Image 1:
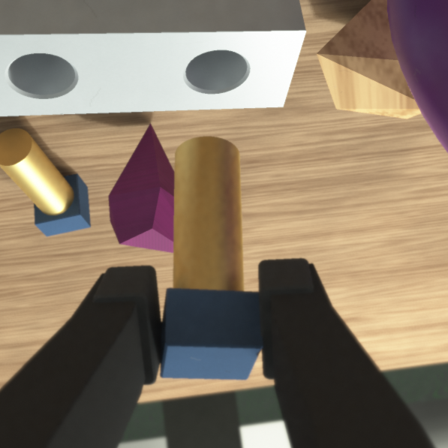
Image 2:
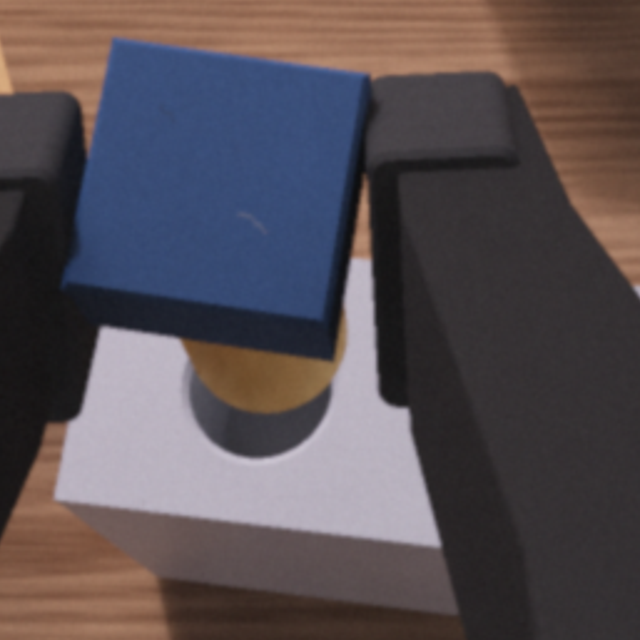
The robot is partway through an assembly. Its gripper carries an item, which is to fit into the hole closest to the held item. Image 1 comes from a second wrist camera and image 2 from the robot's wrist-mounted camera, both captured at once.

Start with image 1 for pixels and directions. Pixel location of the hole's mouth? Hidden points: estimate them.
[216, 72]
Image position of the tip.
[207, 156]
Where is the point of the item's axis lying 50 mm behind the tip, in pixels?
[209, 351]
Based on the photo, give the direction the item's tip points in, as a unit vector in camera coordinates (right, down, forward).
[-0.03, -0.89, 0.45]
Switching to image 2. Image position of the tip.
[267, 332]
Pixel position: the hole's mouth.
[259, 385]
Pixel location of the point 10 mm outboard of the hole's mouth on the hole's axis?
[241, 360]
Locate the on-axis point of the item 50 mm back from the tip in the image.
[220, 189]
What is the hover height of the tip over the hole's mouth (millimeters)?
25 mm
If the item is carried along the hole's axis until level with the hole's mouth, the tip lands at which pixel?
[309, 398]
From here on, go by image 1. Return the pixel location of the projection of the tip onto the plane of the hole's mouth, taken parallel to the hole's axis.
[194, 71]
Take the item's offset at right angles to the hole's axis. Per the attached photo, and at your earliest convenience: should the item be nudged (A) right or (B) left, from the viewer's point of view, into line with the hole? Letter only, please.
A
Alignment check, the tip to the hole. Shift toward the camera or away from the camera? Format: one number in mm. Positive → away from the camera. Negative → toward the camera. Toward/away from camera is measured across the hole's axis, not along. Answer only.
+2
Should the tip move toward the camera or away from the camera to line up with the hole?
Away
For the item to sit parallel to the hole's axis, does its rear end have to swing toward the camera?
No
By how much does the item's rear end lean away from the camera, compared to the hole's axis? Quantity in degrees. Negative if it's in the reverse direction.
-4
